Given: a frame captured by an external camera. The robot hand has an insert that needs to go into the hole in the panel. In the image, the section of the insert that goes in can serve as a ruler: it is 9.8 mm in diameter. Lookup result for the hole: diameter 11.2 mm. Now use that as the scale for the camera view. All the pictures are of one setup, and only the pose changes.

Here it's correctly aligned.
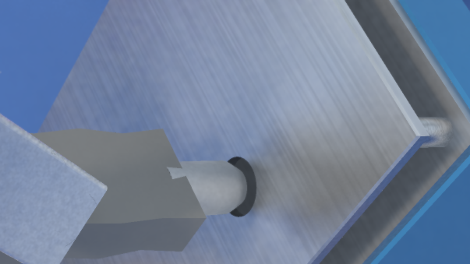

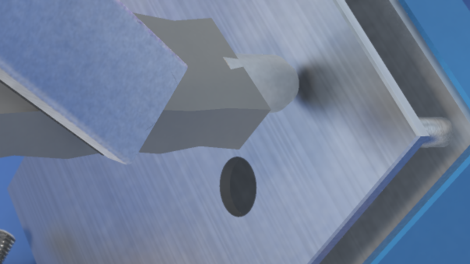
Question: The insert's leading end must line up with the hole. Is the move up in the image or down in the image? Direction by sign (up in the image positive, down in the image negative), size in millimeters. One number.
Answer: -18.3
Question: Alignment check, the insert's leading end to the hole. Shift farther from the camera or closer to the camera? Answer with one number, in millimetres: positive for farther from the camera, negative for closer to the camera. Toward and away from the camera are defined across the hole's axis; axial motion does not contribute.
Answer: 16.3
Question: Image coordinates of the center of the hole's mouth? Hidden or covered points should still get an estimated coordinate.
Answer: (237, 186)

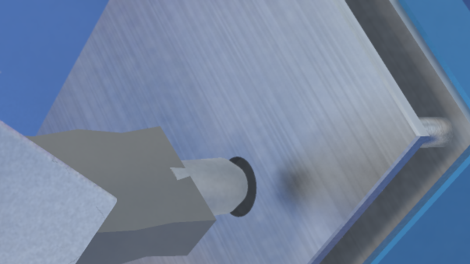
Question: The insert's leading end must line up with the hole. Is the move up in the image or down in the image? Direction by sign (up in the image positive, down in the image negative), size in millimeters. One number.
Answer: -0.4
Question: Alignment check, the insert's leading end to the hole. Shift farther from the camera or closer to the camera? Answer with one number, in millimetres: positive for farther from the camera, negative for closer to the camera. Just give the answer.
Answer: 7.4
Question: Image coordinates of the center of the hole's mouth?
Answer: (237, 186)

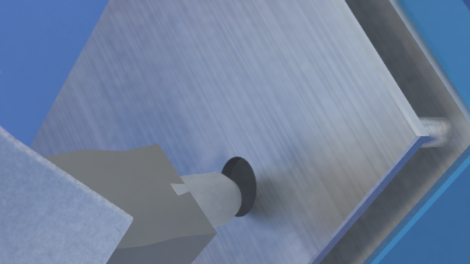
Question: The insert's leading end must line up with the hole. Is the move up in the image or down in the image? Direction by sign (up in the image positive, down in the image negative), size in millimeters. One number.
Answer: 1.9
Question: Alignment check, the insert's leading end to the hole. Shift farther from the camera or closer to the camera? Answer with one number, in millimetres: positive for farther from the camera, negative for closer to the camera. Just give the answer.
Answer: 0.4
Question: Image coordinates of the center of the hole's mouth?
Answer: (237, 186)

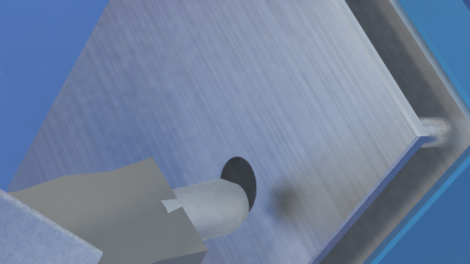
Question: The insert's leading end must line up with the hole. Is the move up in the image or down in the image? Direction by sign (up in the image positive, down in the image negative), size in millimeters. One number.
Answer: 2.9
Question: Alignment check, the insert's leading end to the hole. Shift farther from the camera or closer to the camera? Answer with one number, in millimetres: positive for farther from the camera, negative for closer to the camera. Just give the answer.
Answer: 6.6
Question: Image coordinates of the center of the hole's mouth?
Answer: (237, 186)

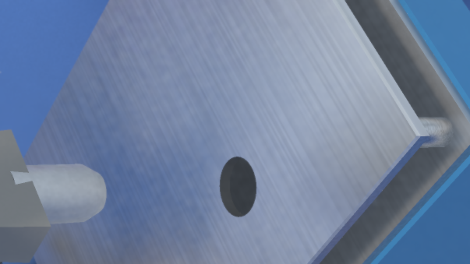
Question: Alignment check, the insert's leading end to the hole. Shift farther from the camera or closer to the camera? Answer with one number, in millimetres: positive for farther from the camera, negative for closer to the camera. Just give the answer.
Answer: -4.3
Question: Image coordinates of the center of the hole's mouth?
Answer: (237, 186)
